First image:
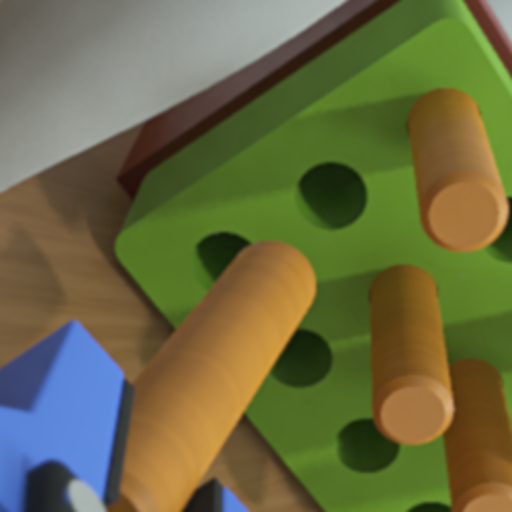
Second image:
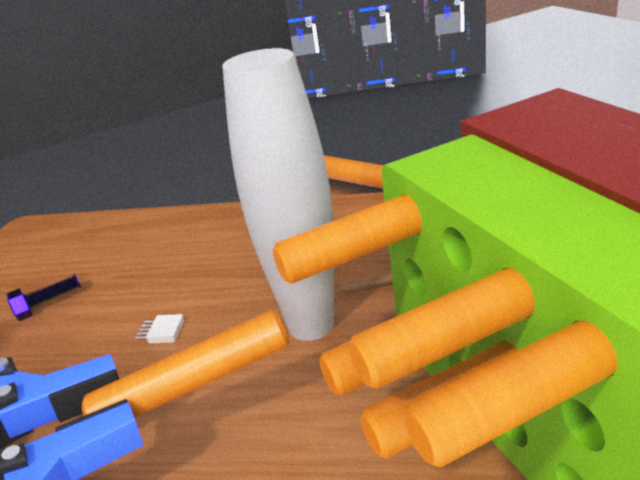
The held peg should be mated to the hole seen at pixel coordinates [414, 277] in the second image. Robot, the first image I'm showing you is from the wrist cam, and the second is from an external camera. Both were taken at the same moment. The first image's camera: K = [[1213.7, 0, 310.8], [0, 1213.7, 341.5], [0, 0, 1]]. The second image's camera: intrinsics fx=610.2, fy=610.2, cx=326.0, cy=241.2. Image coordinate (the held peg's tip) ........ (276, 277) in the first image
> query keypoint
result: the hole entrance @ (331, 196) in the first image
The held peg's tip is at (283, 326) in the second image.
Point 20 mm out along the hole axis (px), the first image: (329, 238)
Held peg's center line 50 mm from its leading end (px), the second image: (136, 394)
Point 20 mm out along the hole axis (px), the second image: (361, 300)
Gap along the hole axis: 45 mm
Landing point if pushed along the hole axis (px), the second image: (403, 276)
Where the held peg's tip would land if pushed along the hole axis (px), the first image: (290, 175)
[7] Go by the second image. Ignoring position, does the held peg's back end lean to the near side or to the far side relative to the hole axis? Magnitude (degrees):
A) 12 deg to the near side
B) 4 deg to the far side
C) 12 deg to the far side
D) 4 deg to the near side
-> C
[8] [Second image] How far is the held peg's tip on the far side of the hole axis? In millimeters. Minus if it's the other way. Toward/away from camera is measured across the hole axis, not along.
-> 8
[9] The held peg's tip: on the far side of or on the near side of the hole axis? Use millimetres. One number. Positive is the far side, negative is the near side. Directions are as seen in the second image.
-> 8
